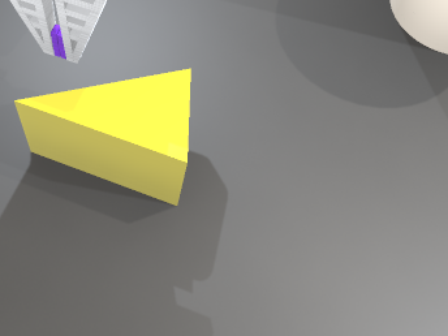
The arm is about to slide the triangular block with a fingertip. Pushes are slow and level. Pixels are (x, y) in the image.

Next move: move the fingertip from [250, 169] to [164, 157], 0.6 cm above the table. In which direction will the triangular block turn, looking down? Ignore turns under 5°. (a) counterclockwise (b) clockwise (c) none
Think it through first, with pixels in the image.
In the image, it goes mostly left.
The center of mass is at [129, 136]. Projected to the push's height, it's at [129, 153].
The push's line passes through the center of mass.
Pushing left, through the center of mass, slides it with almost no turn.
Answer: c
